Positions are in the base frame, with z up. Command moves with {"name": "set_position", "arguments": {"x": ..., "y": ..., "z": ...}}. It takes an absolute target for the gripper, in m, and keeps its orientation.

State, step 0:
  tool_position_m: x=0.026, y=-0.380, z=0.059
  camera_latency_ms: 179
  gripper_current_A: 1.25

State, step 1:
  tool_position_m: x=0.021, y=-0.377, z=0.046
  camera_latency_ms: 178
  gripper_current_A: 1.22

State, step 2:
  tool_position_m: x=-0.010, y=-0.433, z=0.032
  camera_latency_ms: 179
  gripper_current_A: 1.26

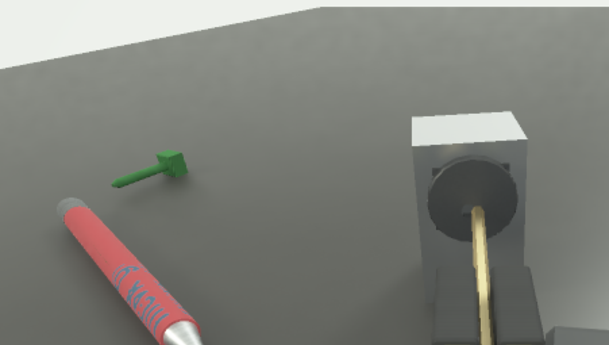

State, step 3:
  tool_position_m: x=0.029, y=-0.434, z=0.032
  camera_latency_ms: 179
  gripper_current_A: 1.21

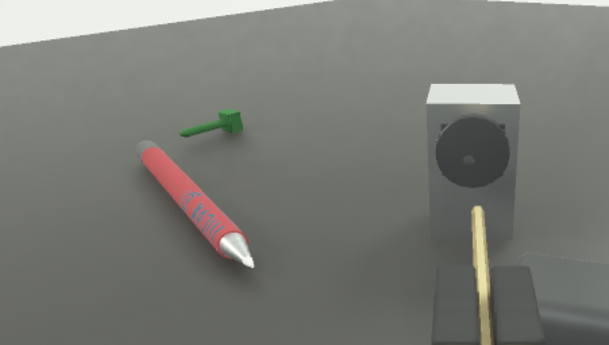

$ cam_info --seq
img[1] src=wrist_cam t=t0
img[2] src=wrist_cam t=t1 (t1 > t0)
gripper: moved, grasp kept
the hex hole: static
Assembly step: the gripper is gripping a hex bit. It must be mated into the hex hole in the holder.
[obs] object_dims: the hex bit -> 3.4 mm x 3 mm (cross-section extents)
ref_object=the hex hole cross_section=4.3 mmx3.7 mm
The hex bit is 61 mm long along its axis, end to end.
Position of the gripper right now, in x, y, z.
x=0.029, y=-0.434, z=0.032

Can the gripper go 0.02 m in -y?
{"name": "set_position", "arguments": {"x": 0.029, "y": -0.454, "z": 0.032}}
